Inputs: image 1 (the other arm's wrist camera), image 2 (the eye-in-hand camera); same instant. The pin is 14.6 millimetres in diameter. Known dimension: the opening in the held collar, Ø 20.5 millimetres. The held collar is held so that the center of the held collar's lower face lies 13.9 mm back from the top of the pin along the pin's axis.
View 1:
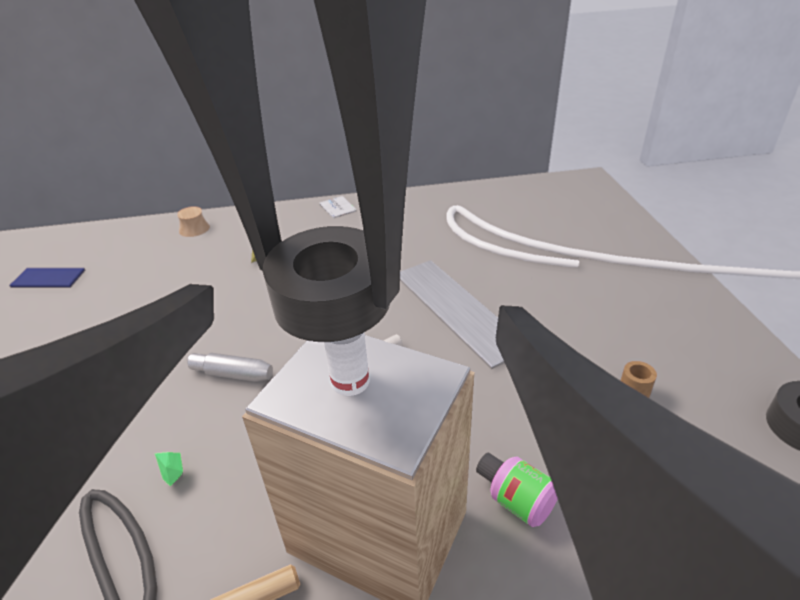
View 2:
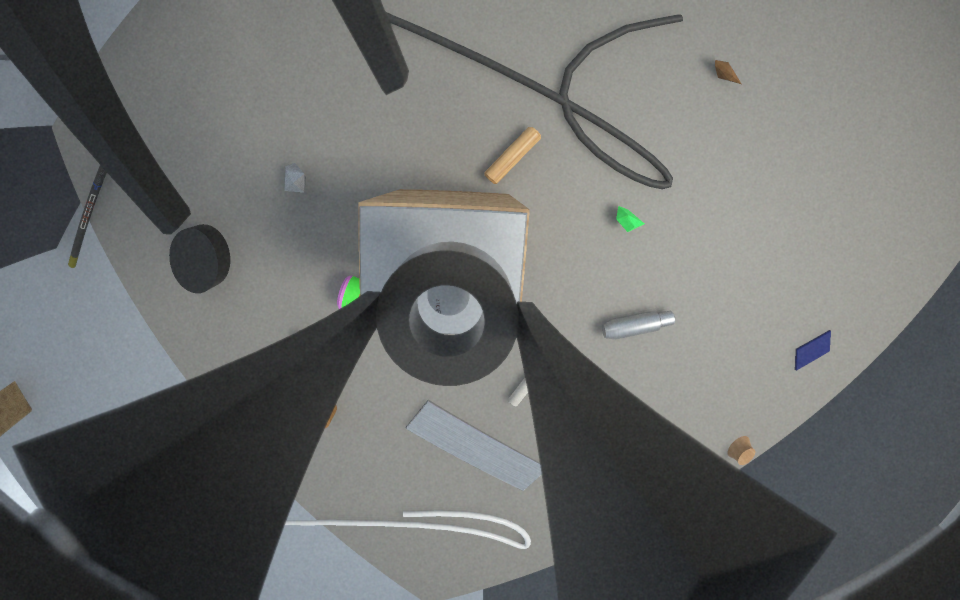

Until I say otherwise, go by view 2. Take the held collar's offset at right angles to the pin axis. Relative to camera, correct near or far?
Far
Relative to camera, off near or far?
Near
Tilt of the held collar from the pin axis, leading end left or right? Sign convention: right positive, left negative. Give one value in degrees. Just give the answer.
1
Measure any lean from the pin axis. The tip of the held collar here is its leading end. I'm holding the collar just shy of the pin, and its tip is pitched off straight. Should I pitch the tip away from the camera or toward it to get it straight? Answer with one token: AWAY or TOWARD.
TOWARD
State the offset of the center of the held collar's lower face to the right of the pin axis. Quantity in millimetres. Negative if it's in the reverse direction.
1
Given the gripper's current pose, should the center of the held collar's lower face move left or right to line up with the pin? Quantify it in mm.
left, 1 mm
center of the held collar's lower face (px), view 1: [332, 301]
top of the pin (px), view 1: [343, 330]
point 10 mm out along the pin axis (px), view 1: [340, 308]
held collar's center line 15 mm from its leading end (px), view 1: [326, 265]
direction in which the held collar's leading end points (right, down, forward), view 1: [0.05, 0.76, 0.65]
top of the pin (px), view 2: [448, 295]
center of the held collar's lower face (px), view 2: [450, 304]
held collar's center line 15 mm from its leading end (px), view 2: [447, 319]
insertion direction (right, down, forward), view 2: [-0.02, -0.32, 0.95]
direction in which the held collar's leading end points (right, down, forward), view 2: [-0.01, -0.28, 0.96]
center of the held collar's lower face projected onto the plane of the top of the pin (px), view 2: [452, 290]
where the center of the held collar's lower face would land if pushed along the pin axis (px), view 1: [337, 332]
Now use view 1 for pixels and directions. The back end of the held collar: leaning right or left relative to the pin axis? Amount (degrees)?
left, 1 degree
